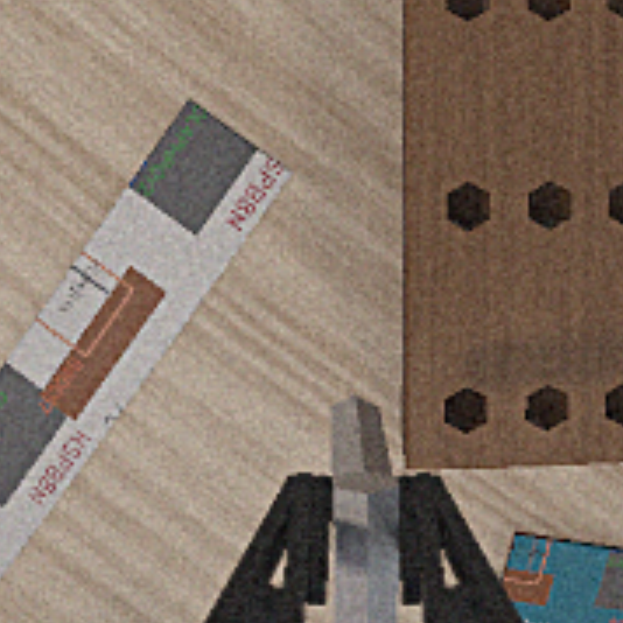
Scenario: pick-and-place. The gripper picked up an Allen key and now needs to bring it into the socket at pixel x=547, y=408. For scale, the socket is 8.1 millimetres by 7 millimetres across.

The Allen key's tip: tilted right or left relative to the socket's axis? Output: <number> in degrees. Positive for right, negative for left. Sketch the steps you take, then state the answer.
Tip at (354, 419)
30 mm back along its center line: (362, 489)
If it were straight, that would be at (352, 489)
The difference has a component of 9.7 px right
At about 8.88 px/mm, that's 9.7 / 8.88 = 1.1 mm
Its rear end leans asin(1.1 / 30) = 2° that way, so its tip points left
Final answer: -2
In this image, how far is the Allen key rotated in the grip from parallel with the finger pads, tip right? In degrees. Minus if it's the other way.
-2
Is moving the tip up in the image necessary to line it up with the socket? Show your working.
Tip at (354, 419), socket at (547, 408)
Gap along the axis ≈ 26.2 mm
Pushed straight in, it lands at (356, 376)
Its miss has a component of 35.0 px up in the image
Scale that way ≈ 5.93 px/mm
Offset = 35.0 / 5.93 = 5.9 mm
Final answer: No
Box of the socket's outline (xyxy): [525, 385, 569, 430]
